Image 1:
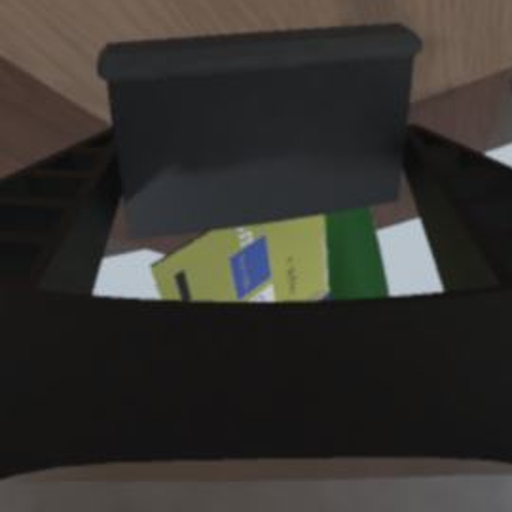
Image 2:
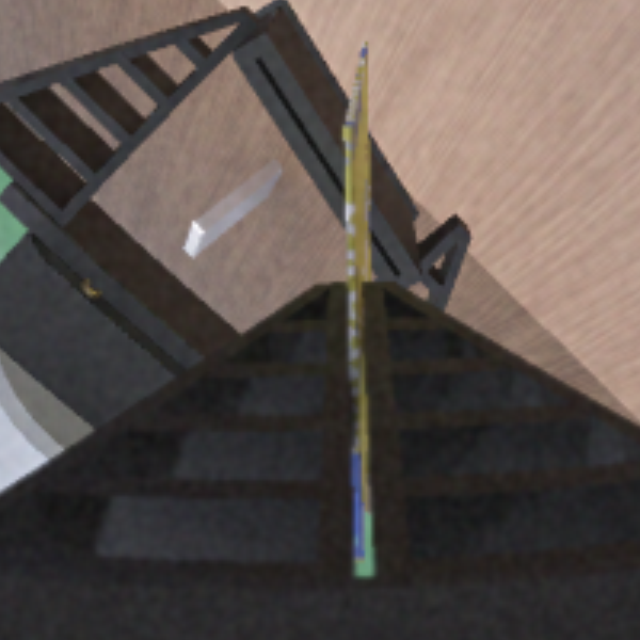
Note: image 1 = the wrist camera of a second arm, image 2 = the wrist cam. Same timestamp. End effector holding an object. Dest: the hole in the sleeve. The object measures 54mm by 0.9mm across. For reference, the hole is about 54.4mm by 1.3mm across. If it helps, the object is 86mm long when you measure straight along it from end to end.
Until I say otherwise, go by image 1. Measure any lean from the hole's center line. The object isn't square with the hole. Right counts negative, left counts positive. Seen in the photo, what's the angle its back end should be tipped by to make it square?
5°
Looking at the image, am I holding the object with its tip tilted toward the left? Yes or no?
Yes
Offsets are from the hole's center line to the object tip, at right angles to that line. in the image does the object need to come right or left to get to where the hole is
right
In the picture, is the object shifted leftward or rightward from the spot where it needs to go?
It's shifted leftward.
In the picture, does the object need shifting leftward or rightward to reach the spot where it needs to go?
It needs shifting rightward.
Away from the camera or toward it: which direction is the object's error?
Away from the camera.
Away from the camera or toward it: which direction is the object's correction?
Toward the camera.
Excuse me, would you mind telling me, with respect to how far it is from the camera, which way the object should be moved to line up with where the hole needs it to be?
Nearer the camera
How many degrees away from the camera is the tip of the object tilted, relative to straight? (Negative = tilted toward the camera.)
-2°
